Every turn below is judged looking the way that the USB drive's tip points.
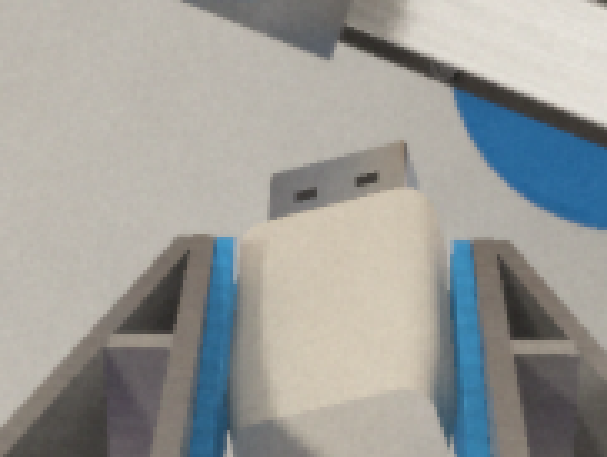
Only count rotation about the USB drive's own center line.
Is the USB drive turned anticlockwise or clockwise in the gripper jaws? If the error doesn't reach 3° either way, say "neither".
Anticlockwise
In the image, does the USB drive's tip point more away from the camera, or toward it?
Away
